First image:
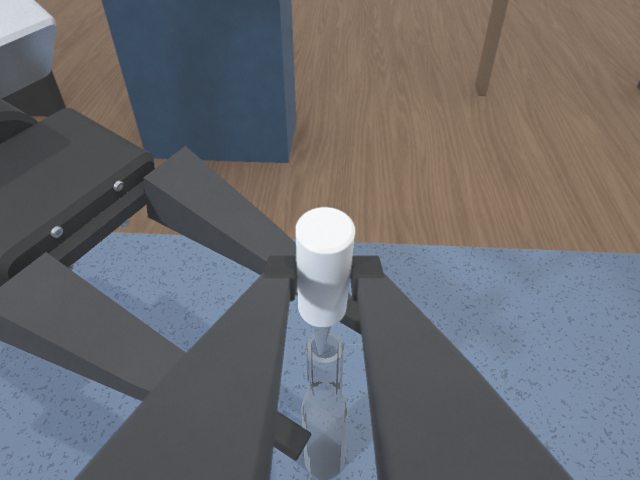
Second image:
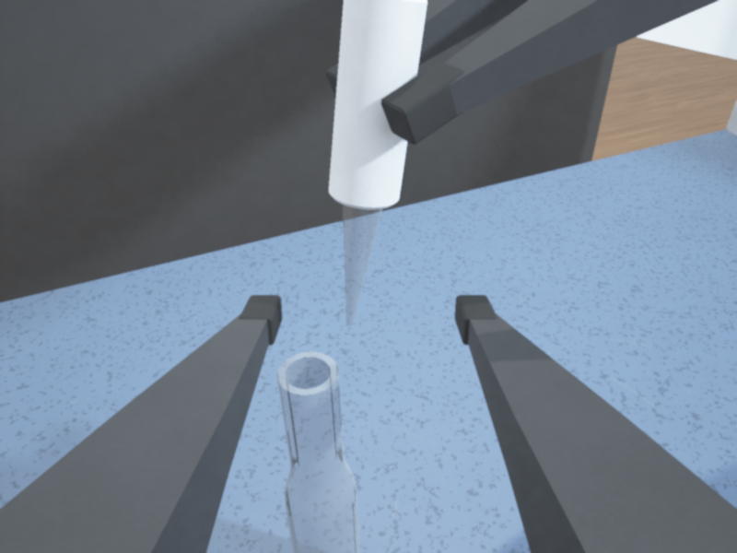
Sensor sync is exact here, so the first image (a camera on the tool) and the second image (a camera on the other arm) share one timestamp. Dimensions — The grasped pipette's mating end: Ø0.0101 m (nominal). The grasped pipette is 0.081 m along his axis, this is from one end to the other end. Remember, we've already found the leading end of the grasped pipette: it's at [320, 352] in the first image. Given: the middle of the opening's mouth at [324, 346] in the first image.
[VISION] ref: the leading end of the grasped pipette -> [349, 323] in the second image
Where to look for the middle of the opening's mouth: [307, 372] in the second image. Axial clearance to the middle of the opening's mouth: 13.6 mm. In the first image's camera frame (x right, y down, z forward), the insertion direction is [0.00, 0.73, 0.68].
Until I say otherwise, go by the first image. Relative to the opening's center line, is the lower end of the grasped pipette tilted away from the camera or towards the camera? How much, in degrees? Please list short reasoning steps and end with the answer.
Lower end at [320, 352]
50 mm back along its center line: [323, 286]
If it were straight, that would be at [319, 267]
The difference has a component of 17.2 px towards the camera
At about 2.21 px/mm, that's 17.2 / 2.21 = 7.8 mm
Its rear end leans asin(7.8 / 50) = 9° that way, so its lower end points away from the camera
=> Away, 9 degrees

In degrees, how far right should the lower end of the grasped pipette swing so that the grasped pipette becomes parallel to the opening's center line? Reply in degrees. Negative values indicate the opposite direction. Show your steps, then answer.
Lower end at [320, 352]
50 mm back along its center line: [323, 286]
If it were straight, that would be at [319, 267]
The difference has a component of 3.4 px right
At about 2.99 px/mm, that's 3.4 / 2.99 = 1.1 mm
Its rear end leans asin(1.1 / 50) = 1° that way, so its lower end points left
=> 1

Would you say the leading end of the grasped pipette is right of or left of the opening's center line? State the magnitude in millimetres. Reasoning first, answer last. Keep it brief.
Lower end at [320, 352], opening at [324, 346]
Gap along the axis ≈ 13.6 mm
Pushed straight in, it lands at [320, 371]
Its miss has a component of 4.5 px left
Scale that way ≈ 2.31 px/mm
Offset = 4.5 / 2.31 = 1.9 mm
=> Left, 1.9 mm

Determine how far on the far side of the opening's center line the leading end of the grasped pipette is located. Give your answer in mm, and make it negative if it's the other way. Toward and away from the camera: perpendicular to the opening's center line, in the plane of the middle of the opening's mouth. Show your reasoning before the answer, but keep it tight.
The first image: lower end at [320, 352], opening at [324, 346]
The second image: lower end at [349, 323], opening at [307, 372]
Let g be the gap along the axis, d the offset away from the first image's camera, and s the offset to the right in the first image
s ≈ -1.9 mm
In the first image it looks -2.5 mm out along the axis: 0.57 g + 0.82 d + 0.01 s = -2.5
In the second image it looks 11.5 mm out along the axis: 0.72 g - 0.23 d + 0.65 s = 11.5
Solving: g = 13.7 mm, d = -12.5 mm
=> -12.5
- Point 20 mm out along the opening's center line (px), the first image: [325, 318]
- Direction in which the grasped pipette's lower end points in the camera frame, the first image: [-0.02, 0.61, 0.79]
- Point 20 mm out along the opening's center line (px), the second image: [301, 315]
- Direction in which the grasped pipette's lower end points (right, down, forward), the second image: [-0.11, 0.87, 0.48]
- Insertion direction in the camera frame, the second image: [0.02, 0.83, 0.56]
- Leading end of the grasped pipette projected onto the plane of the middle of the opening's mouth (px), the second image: [351, 360]
